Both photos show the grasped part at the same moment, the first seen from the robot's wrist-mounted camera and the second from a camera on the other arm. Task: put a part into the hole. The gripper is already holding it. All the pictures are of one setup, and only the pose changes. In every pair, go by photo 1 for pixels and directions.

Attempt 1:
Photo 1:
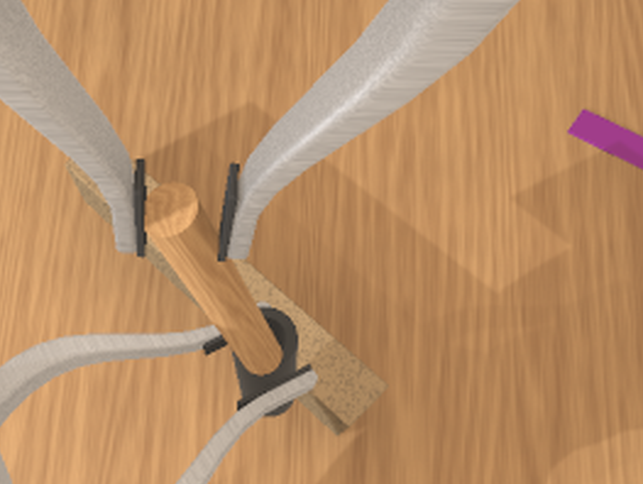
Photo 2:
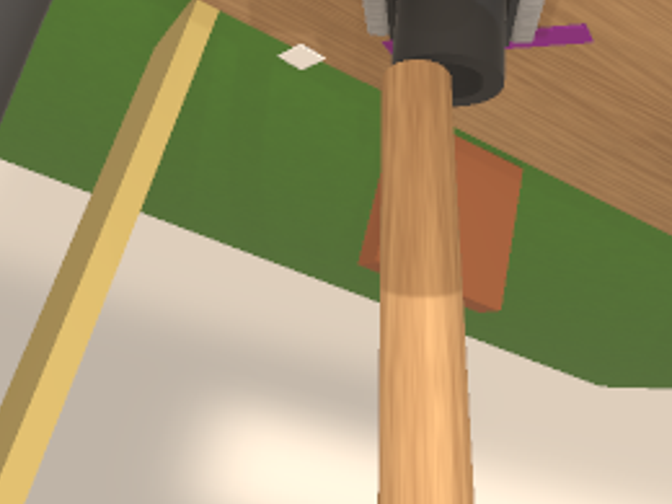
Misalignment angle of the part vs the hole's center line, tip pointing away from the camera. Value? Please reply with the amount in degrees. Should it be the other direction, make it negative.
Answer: -1

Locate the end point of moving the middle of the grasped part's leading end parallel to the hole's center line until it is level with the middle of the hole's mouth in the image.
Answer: (261, 357)

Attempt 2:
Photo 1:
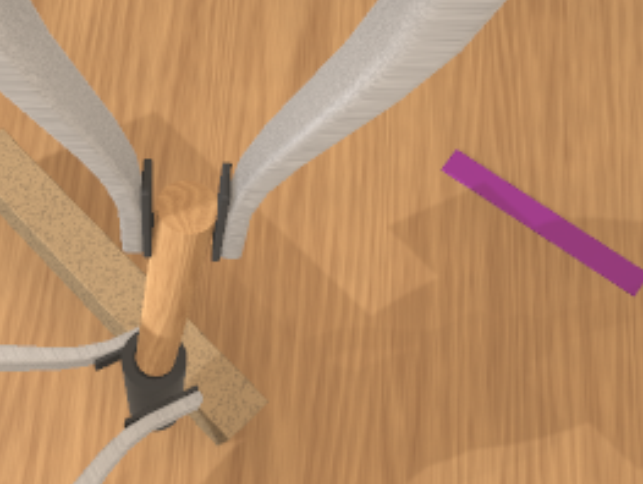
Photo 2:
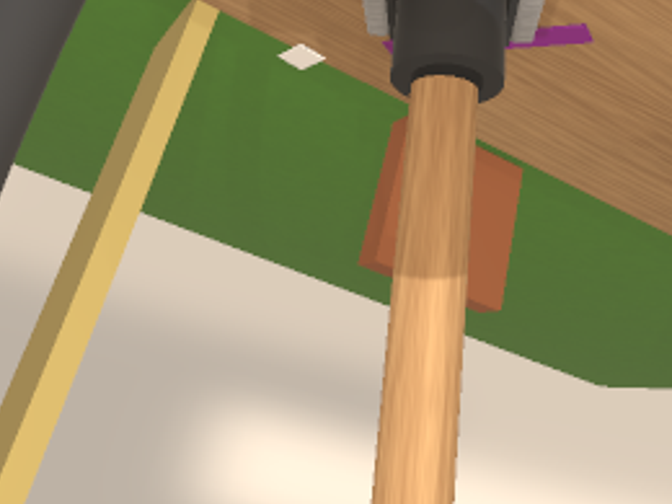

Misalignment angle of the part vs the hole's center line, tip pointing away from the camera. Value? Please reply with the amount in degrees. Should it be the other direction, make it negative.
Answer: -1

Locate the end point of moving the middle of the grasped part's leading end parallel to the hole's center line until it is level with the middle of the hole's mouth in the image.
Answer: (155, 358)

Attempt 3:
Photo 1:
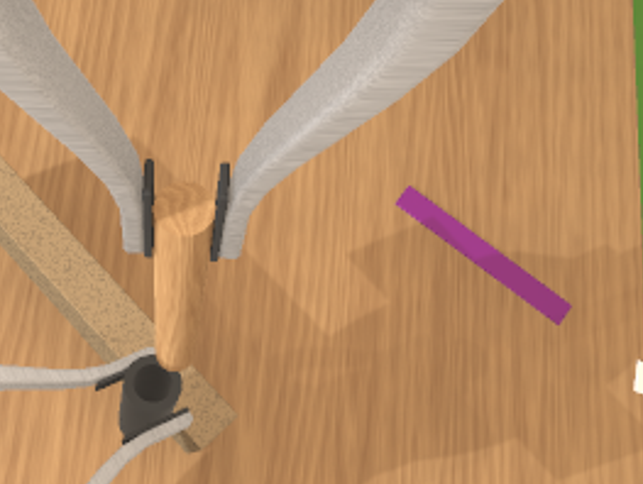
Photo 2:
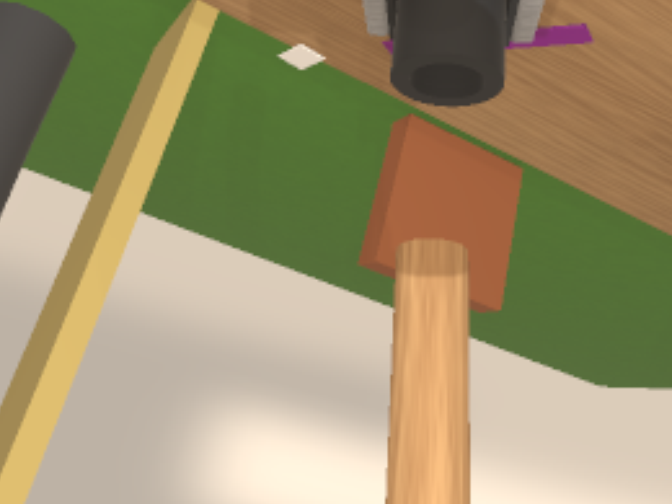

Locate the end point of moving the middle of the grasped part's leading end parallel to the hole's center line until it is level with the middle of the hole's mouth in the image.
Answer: (166, 378)
